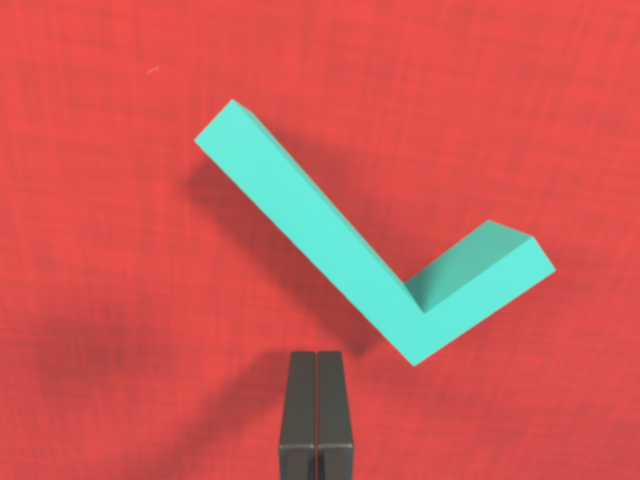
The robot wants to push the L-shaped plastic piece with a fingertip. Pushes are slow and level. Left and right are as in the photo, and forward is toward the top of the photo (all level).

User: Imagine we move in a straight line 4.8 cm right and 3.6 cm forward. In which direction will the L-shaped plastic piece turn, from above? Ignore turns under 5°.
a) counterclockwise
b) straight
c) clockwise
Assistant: a
